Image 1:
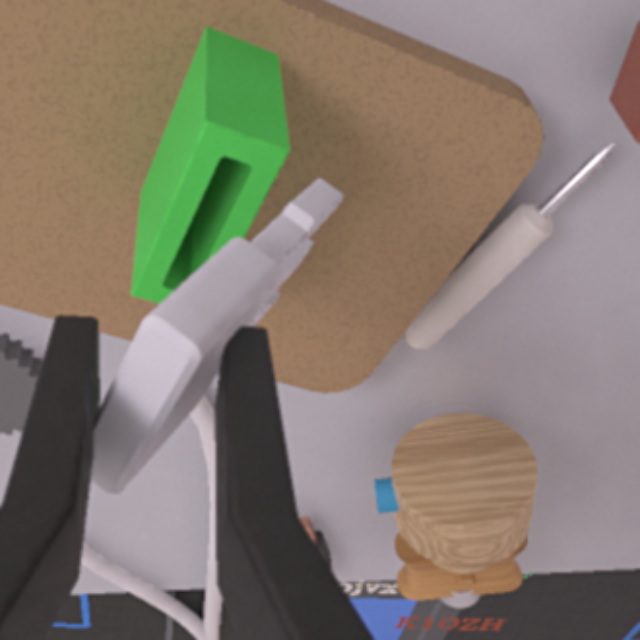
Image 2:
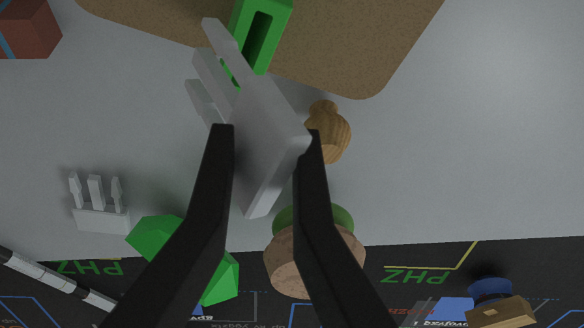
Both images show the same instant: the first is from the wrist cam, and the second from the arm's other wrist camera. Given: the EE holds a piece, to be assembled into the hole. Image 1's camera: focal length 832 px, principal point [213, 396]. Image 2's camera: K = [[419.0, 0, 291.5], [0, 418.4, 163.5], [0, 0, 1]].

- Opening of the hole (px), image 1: [204, 230]
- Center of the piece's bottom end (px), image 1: [294, 244]
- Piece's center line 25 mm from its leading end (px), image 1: [226, 315]
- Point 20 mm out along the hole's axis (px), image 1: [203, 310]
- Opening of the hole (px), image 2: [250, 52]
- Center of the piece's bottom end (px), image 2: [200, 53]
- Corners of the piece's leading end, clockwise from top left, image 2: [202, 17], [218, 18], [198, 85], [183, 85]
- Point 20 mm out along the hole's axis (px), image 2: [245, 92]
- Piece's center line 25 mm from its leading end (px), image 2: [233, 109]
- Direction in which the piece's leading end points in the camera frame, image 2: [-0.47, -0.75, 0.47]
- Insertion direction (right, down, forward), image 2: [0.00, -0.74, 0.67]
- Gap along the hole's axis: 2.4 mm
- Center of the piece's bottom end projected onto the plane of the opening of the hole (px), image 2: [201, 49]
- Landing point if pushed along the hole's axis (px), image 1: [293, 235]
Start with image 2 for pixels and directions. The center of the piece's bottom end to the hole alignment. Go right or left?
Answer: Right
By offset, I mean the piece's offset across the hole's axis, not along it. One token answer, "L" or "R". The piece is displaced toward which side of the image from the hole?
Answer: L
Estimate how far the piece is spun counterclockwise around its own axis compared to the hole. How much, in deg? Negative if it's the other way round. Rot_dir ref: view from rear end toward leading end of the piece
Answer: -1
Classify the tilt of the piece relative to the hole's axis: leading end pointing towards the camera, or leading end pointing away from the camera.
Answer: Towards
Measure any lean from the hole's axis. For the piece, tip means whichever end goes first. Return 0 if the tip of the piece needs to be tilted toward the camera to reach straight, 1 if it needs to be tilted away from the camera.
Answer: 1
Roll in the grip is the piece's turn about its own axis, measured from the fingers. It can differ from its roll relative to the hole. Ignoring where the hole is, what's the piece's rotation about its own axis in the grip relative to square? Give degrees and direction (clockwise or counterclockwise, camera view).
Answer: 20° clockwise
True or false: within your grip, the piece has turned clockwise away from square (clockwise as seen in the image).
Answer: True
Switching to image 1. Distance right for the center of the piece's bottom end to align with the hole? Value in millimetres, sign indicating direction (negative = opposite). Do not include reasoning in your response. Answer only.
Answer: -15.0
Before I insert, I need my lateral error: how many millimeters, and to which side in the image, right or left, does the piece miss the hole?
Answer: 15.0 mm, right
